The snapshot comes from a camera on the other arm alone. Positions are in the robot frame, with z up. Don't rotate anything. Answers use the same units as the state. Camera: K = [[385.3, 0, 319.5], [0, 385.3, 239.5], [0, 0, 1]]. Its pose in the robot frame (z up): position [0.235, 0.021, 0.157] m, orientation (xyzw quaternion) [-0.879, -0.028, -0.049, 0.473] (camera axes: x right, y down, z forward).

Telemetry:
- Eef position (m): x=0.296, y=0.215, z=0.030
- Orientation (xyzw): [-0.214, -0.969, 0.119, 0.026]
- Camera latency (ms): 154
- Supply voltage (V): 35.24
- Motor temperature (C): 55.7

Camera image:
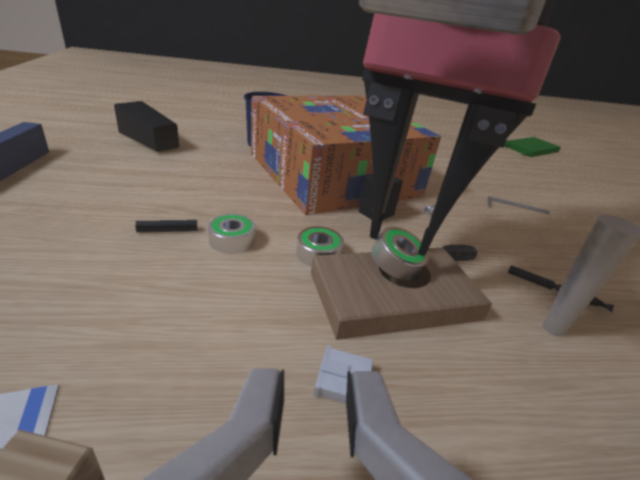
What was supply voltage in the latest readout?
35.24 V
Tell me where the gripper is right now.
x=0.296, y=0.215, z=0.030
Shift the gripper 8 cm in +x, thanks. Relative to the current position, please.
x=0.080, y=0.000, z=0.000
